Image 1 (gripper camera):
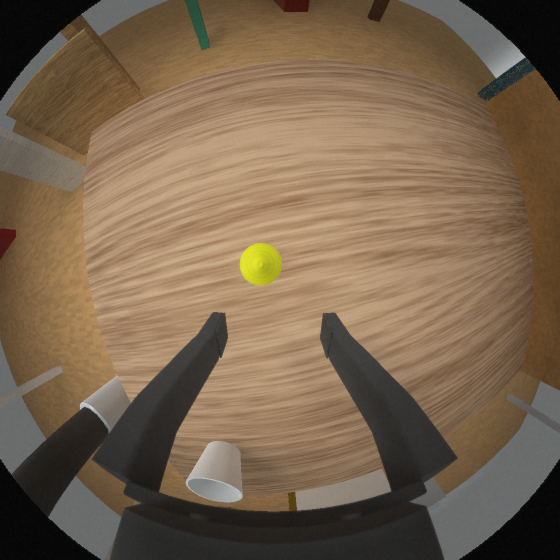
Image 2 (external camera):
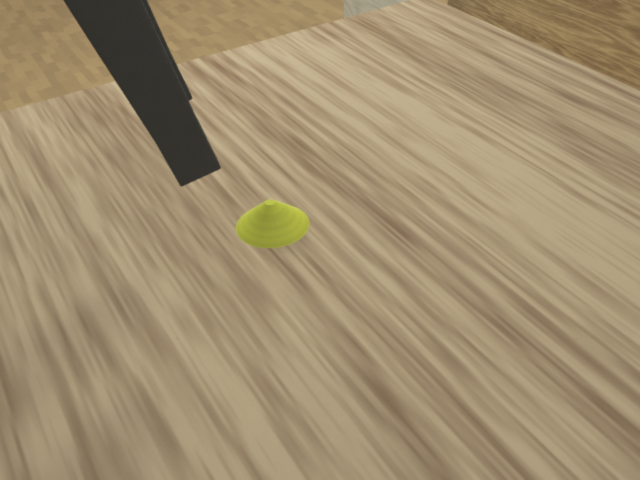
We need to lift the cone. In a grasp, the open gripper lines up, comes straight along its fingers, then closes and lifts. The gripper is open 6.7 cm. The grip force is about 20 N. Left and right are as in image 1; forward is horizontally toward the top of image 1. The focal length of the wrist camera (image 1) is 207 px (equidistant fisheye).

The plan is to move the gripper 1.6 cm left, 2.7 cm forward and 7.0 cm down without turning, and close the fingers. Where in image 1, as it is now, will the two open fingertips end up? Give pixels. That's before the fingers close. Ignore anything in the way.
(225, 280) and (290, 280)

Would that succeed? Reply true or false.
false
